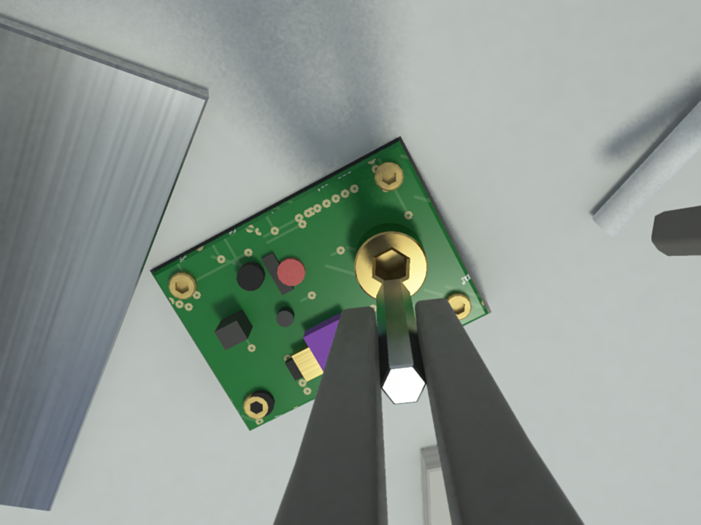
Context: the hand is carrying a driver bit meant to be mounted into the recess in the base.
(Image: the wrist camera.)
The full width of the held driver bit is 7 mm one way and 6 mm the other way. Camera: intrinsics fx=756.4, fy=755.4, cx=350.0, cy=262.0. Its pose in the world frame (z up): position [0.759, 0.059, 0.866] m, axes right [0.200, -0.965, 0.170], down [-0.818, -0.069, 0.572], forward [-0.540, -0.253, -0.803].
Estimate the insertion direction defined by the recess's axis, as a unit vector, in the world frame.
[-0.31, -0.25, -0.92]
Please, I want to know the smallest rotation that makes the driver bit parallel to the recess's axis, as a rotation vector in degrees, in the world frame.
[0, 0, 0]
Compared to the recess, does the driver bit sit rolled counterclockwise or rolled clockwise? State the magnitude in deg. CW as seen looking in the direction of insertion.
clockwise, 21°
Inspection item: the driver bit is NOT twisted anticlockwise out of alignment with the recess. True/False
True
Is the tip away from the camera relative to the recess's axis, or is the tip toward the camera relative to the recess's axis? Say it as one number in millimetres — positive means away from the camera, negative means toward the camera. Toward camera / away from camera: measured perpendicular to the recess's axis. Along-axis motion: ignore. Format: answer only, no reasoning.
3
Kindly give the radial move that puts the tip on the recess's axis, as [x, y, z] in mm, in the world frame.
[2.6, 0.5, -1.0]
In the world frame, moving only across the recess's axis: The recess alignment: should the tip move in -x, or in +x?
+x
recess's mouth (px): (391, 267)
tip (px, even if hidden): (393, 293)
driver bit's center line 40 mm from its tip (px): (401, 370)
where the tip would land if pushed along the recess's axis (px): (391, 280)
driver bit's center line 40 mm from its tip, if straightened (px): (401, 370)
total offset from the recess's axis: 3 mm
